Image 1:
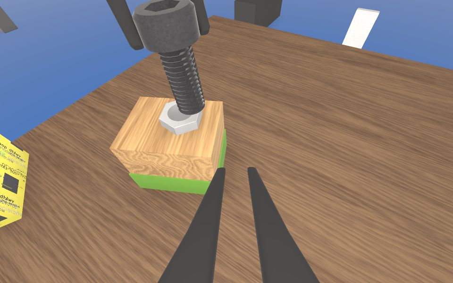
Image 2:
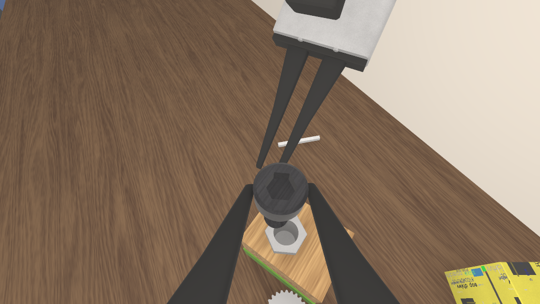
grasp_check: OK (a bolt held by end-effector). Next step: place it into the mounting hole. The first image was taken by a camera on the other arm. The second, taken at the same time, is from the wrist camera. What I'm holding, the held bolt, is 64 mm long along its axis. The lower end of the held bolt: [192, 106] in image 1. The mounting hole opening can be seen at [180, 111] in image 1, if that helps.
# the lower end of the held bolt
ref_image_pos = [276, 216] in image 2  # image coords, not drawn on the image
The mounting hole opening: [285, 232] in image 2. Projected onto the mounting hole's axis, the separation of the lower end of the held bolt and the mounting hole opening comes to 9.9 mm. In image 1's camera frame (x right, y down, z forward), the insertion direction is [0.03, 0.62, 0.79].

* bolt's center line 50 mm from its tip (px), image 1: [171, 35]
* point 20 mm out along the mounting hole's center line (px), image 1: [174, 91]
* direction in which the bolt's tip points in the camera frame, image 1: [0.09, 0.65, 0.76]
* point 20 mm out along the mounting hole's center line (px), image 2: [287, 225]
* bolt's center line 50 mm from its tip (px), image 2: [279, 194]
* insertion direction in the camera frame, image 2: [0.02, 0.56, 0.83]
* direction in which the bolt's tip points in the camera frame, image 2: [-0.02, 0.51, 0.86]
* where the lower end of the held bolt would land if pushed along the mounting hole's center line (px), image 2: [276, 219]
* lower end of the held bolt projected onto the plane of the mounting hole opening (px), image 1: [194, 116]

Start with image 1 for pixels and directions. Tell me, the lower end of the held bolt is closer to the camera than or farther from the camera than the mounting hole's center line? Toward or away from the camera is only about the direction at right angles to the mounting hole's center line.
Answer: closer

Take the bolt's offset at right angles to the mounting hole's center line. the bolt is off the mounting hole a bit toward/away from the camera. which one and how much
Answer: toward, 8.3 mm

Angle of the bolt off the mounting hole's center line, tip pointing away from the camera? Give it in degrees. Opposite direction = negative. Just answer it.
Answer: -3

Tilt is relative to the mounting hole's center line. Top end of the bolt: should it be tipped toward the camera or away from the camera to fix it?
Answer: toward

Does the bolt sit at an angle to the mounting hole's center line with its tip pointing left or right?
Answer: right

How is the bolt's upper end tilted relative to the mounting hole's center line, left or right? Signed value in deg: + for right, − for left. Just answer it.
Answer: -3

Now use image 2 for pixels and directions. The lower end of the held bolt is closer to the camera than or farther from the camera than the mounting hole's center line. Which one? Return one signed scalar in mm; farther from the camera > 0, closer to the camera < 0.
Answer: 9.1

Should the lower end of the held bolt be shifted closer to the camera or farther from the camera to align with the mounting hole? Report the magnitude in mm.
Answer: closer, 9.1 mm
